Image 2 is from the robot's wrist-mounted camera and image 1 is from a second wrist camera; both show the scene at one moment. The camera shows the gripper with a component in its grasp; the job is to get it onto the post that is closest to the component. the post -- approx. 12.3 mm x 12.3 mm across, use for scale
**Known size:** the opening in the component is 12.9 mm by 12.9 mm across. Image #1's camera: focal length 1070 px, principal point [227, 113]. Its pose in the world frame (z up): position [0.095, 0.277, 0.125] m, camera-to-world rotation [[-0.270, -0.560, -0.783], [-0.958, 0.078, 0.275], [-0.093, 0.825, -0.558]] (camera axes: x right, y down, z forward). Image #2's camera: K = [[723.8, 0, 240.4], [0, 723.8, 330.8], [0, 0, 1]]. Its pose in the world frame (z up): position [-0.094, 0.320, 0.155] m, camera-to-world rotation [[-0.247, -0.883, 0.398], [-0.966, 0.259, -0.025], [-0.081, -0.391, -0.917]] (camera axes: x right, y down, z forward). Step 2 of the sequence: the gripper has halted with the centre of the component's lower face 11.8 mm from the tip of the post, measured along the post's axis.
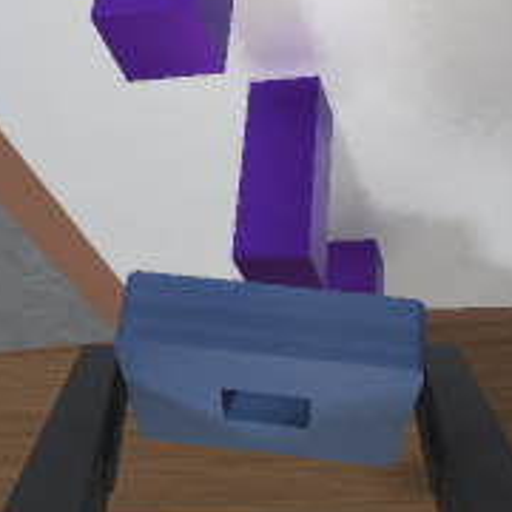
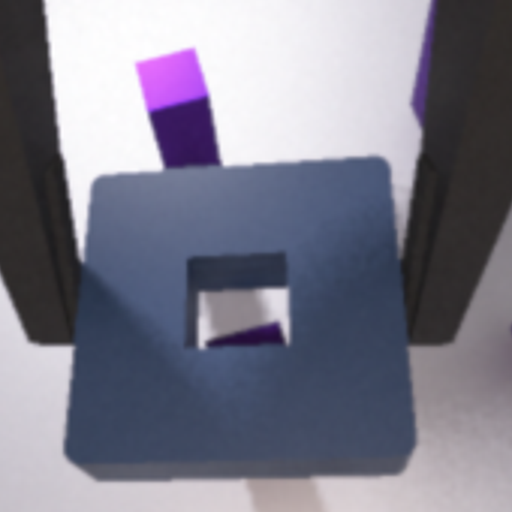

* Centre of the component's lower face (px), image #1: [272, 343]
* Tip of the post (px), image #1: [279, 274]
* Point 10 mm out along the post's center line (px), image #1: [274, 334]
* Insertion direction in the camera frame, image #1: [0.09, -0.82, 0.56]
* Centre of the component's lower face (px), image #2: [245, 331]
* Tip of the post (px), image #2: [251, 365]
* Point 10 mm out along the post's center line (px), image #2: [247, 341]
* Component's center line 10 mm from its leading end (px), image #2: [236, 300]
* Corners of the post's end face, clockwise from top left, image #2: [203, 340], [279, 320], [302, 392], [222, 413]
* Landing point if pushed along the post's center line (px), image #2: [250, 361]
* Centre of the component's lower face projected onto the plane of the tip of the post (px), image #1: [278, 272]
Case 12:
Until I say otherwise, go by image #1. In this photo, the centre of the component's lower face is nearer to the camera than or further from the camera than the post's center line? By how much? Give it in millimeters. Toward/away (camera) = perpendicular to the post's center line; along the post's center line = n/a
0.7 mm nearer
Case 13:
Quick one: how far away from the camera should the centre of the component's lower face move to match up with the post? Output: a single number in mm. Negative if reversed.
0.7
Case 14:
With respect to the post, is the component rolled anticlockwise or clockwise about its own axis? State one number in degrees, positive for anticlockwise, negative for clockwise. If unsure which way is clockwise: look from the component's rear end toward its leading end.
-14
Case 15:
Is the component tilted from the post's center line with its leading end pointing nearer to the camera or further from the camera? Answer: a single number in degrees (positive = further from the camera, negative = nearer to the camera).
1
